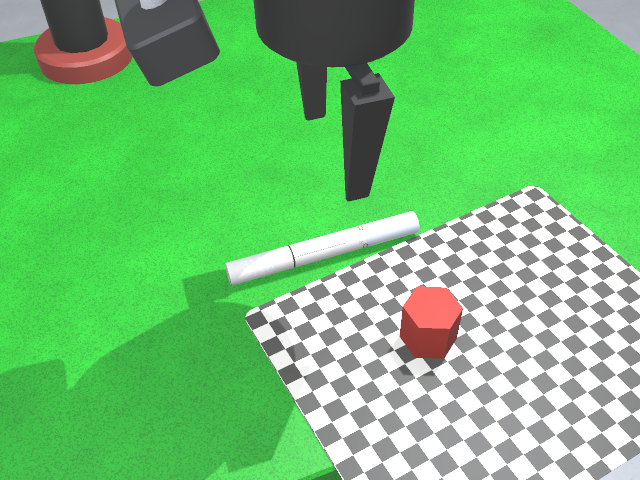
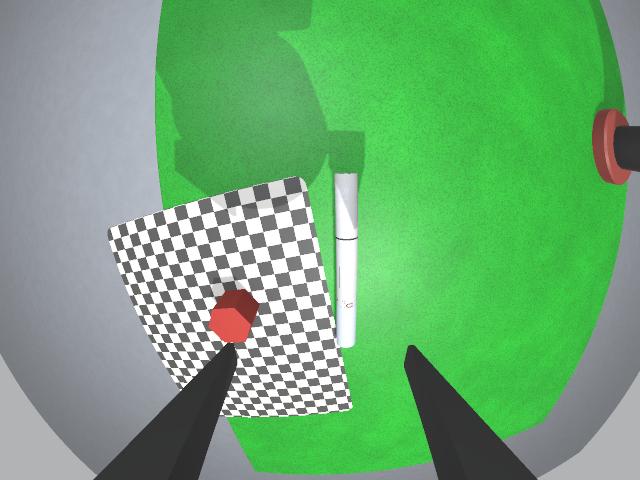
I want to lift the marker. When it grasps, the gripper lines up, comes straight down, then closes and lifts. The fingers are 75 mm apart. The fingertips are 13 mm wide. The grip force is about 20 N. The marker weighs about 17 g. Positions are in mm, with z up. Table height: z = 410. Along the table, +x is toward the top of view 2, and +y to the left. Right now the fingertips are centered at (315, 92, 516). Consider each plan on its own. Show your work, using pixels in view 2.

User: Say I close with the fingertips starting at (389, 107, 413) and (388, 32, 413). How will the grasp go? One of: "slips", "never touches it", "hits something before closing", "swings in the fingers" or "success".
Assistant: Open fingertips: (301, 169) and (404, 174)
Their height above the table: 3 mm
Way in: clear.
The fingers overlap it by 13 mm from their tips.
Width at the pads: 15 mm
Once gripped, the pads press on it head-on.
Weight: about 17 g
Center of mass: (346, 268), 69 mm horizontally from the middle of where it's gripped
The pads can hold that.
Answer: success

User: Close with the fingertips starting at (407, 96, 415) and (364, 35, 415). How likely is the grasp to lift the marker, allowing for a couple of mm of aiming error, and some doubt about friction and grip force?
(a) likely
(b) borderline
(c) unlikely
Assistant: Open fingertips: (316, 144) and (400, 205)
Their height above the table: 5 mm
Way in: clear.
The fingers overlap it by 11 mm from their tips.
They meet a corner or a slope.
That's too steep for friction to hold.
Answer: c

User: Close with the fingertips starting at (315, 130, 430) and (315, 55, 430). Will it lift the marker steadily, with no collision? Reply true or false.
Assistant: Open fingertips: (269, 275) and (373, 276)
Their height above the table: 20 mm
Way in: clear.
Between the pads: nothing. They close 4 mm short of it.
Answer: false

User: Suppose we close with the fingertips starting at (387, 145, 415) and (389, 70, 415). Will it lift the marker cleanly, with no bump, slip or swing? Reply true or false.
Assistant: Open fingertips: (248, 174) and (353, 170)
Their height above the table: 5 mm
Way in: a finger hits the marker at (355, 178).
Answer: false
